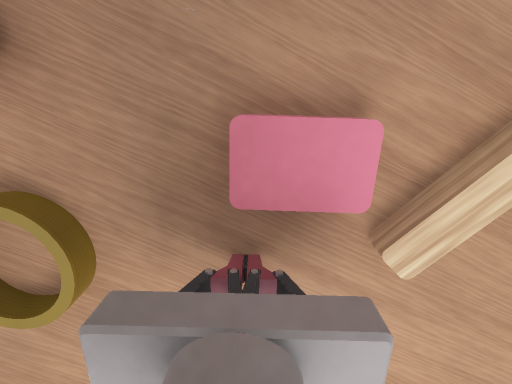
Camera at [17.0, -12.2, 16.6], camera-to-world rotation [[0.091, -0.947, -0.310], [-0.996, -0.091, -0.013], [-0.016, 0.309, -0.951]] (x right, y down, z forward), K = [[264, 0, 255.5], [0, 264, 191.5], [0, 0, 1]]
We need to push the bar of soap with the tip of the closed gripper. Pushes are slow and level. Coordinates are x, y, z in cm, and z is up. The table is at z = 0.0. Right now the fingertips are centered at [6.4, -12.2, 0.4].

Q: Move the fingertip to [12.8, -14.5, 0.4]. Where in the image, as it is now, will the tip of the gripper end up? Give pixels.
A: [289, 177]

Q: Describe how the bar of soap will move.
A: It slides along with almost no turn.

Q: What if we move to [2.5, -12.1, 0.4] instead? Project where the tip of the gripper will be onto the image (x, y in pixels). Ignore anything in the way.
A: [240, 306]

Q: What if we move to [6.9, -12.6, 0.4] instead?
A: [253, 256]
